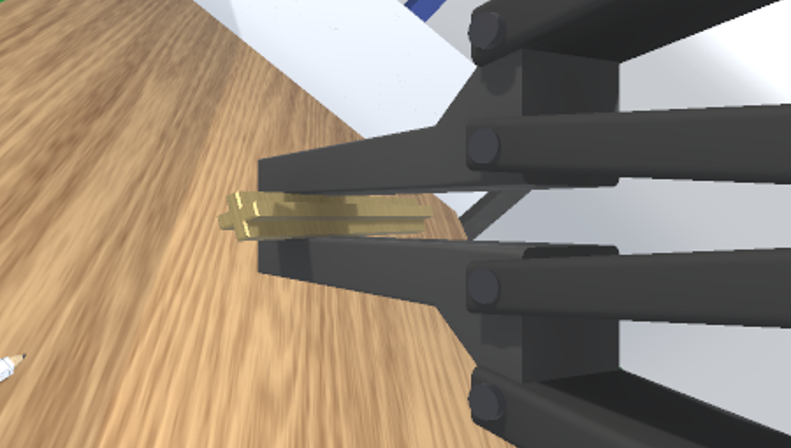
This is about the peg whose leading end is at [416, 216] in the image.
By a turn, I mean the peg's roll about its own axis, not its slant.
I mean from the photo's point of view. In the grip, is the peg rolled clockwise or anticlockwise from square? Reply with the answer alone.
anticlockwise
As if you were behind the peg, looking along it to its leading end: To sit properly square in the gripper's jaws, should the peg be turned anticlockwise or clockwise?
clockwise
